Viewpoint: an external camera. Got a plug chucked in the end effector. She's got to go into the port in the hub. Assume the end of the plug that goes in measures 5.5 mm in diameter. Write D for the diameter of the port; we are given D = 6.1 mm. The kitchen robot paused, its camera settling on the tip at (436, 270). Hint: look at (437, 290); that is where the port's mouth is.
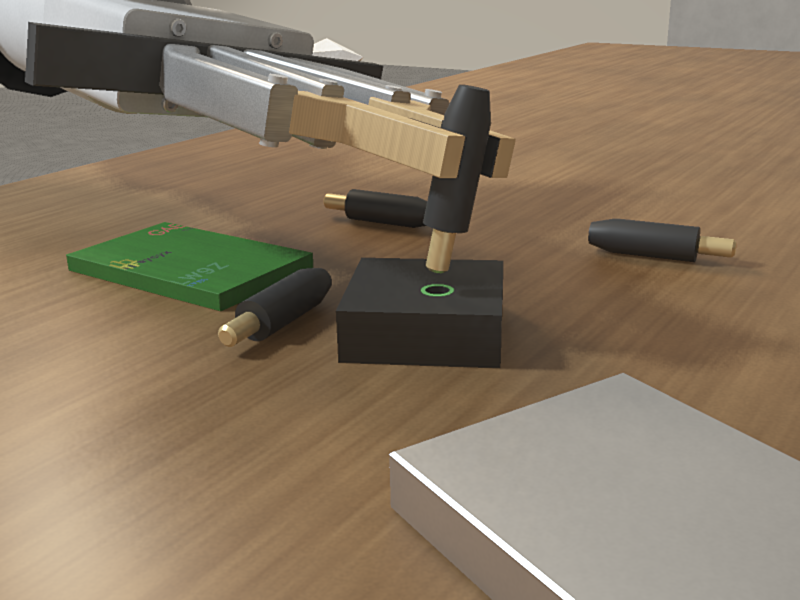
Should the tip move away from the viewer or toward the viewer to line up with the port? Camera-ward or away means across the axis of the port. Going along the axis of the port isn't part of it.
away

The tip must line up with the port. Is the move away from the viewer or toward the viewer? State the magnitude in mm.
2.0 mm away

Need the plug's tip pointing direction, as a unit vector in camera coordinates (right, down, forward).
[-0.18, 0.93, 0.31]

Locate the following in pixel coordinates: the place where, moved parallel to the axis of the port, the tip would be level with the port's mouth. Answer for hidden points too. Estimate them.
(436, 293)

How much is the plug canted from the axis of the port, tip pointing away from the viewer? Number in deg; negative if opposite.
-3

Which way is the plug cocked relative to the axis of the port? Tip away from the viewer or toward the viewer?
toward

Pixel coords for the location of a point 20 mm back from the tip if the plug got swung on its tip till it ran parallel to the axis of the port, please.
(436, 188)

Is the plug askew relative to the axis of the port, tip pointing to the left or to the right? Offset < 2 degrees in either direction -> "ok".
left

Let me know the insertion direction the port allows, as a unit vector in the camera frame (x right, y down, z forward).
[0.02, 0.93, 0.37]

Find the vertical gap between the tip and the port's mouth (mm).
5.8
